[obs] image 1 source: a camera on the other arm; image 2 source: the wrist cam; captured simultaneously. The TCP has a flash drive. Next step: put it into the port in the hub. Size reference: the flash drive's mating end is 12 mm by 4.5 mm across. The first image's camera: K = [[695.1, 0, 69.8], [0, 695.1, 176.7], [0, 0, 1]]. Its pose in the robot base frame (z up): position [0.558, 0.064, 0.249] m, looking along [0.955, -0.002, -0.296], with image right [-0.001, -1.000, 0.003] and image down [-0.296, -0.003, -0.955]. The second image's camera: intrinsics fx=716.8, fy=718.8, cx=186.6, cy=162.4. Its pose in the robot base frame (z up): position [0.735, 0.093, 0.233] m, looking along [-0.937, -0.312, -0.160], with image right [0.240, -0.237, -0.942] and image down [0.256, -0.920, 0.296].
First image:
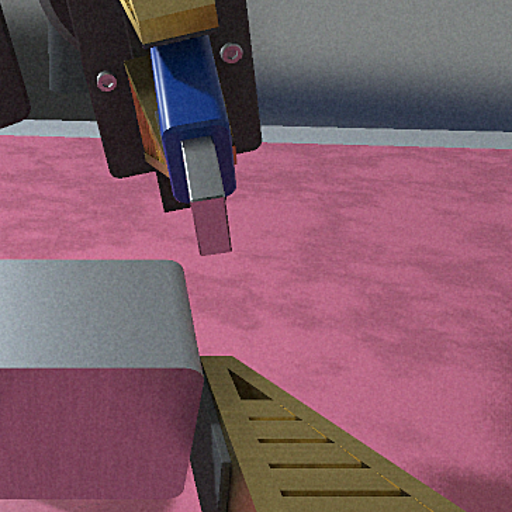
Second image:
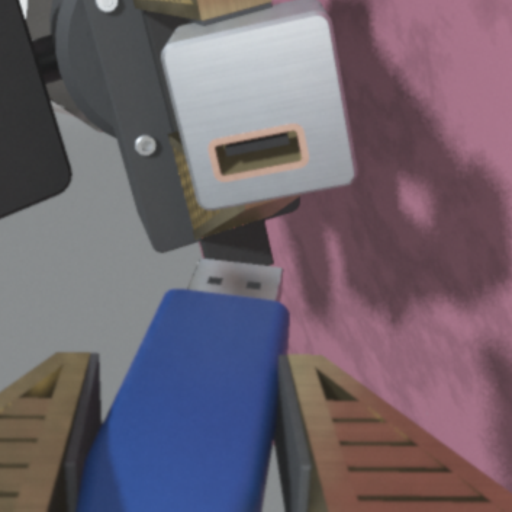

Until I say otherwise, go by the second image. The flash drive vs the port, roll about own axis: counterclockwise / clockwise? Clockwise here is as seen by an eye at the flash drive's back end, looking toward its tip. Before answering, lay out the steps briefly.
Across its tip, its midline runs from (199,271) to (282,281)
Matched to the port, that would run from (200,279) to (282,272)
So it's rolled about 14° clockwise
=> Clockwise
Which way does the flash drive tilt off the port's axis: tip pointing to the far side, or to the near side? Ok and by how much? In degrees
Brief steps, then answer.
If it were straight, the flash drive would be seen about 29° from end-on
It's seen about 32° from end-on
Its back end leans 32 - 29 = 3° to the far side, so its tip points to the near side
=> 3° to the near side
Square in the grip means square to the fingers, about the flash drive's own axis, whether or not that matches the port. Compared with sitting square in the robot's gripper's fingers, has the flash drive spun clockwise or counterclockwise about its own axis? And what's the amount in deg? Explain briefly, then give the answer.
Across its tip, its midline runs from (199,271) to (282,281)
Square in the fingers, that would run from (199,270) to (282,281)
So it's rolled about 0°
=> 0°
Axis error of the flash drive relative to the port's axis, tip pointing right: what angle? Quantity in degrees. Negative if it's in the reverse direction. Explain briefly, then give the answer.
Tip at (240,275)
30 mm back along its center line: (194,422)
If it were straight, that would be at (234,417)
The difference has a component of 39.7 px left
At about 9.6 px/mm, that's 39.7 / 9.6 = 4.1 mm
Its back end leans asin(4.1 / 30) = 8° that way, so its tip points right
=> +8
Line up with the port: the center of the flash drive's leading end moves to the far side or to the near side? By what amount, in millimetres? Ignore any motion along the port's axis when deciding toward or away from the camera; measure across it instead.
14.6 mm to the near side
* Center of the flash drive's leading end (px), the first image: (212,228)
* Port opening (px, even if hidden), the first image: (113,319)
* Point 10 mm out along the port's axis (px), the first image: (109,263)
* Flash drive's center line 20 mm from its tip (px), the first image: (194,130)
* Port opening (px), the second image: (258,153)
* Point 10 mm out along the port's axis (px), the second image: (258,177)
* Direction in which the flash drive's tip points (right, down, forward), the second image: [0.23, -0.37, 0.90]
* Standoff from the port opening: 11.3 mm
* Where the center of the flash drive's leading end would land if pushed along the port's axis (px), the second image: (242,240)
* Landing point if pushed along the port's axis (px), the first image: (227,289)
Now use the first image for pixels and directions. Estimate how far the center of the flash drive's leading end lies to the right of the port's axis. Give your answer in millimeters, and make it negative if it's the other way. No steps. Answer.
+14.5
